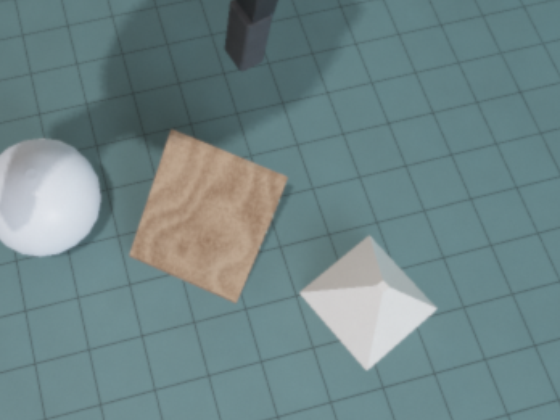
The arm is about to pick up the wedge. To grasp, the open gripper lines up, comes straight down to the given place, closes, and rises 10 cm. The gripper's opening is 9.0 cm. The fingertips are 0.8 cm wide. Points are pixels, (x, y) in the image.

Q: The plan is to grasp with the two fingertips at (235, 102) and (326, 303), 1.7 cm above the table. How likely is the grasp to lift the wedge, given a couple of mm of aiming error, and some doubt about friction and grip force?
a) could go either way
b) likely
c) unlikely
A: c
